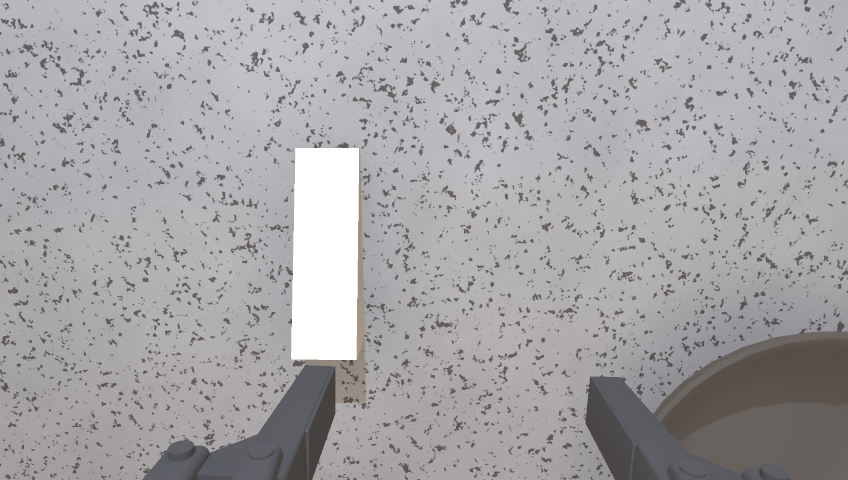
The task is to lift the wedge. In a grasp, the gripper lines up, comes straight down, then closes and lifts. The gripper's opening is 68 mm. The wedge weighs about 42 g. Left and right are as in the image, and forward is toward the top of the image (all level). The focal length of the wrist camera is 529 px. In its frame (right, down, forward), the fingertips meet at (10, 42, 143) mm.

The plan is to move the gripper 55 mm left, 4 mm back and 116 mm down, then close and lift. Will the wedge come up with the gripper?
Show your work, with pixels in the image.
Open fingertips: (266, 283) and (404, 288)
Their height above the table: 9 mm
Way in: clear.
The fingers overlap it by 14 mm from their tips.
Width at the pads: 30 mm
Once gripped, the pads press on it head-on.
Weight: about 42 g
Center of mass: (329, 276), 5 mm horizontally from the middle of where it's gripped
The pads can hold that.
Answer: Yes.

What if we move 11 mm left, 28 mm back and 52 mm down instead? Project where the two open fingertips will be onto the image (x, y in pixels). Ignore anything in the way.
(333, 391) and (513, 398)
